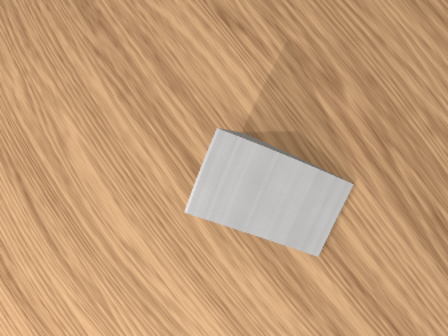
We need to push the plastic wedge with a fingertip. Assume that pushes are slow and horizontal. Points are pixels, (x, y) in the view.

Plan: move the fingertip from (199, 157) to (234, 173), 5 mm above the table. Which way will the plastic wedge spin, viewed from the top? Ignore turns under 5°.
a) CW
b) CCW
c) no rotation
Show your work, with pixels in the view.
In the view, it goes mostly right.
The center of mass is at (257, 187). Projected to the push's height, it's at (262, 186).
The push's line passes through the center of mass.
Pushing right, through the center of mass, slides it with almost no turn.
Answer: c
